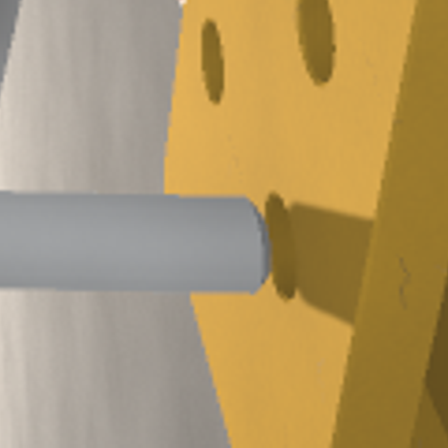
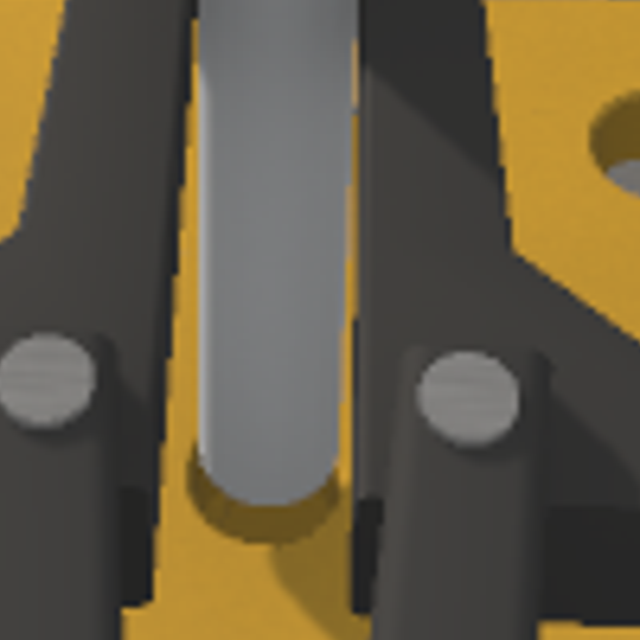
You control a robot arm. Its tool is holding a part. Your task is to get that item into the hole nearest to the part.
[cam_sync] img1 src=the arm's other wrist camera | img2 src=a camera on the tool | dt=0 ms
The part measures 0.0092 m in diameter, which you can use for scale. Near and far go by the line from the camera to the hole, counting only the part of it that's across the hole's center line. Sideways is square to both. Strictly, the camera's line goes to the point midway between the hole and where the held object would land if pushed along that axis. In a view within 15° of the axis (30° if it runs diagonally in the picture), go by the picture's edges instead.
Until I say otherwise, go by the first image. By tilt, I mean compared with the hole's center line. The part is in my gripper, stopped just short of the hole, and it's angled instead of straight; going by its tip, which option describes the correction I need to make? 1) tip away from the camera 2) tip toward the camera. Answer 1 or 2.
2
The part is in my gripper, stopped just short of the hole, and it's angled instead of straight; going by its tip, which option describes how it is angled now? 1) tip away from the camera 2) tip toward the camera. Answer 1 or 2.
1
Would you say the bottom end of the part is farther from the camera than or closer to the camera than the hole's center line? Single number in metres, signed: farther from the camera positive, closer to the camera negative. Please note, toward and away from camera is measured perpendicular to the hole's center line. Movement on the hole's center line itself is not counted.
0.000
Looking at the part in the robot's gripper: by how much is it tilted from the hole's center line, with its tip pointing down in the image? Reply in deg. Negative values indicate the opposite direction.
0.6
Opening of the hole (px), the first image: (279, 246)
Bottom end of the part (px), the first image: (260, 244)
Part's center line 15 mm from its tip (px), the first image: (121, 241)
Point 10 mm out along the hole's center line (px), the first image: (187, 245)
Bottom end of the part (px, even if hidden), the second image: (268, 455)
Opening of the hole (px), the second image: (265, 474)
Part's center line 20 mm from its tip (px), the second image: (272, 259)
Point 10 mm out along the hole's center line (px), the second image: (262, 379)
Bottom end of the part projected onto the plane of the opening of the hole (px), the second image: (268, 475)
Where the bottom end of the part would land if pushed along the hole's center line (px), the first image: (280, 244)
